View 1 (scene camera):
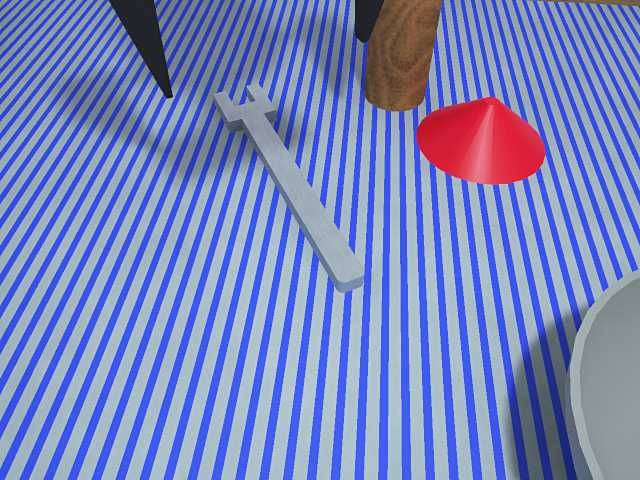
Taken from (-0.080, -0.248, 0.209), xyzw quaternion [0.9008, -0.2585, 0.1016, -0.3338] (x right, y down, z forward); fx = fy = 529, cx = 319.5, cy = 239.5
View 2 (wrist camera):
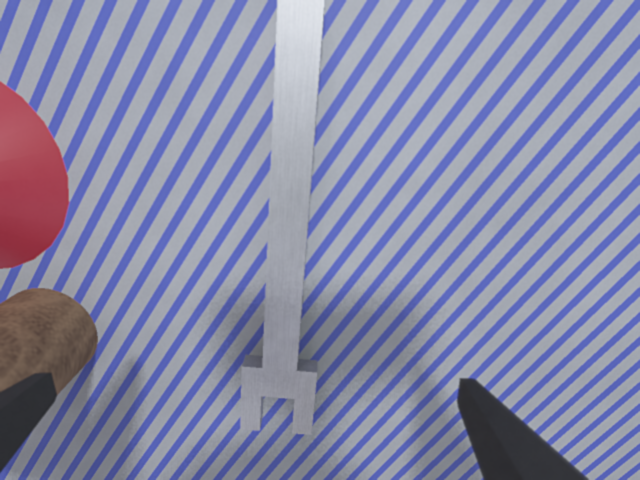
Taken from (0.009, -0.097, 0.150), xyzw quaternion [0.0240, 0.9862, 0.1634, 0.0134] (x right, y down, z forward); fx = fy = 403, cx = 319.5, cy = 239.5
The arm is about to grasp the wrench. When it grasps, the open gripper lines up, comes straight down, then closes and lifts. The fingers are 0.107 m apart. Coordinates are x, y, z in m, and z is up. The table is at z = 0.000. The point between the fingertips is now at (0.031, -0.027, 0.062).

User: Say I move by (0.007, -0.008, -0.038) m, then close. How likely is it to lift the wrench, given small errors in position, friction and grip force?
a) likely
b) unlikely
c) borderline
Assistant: b

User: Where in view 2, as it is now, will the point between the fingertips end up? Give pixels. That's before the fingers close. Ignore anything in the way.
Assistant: (249, 294)

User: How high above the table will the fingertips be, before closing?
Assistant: 0.024 m
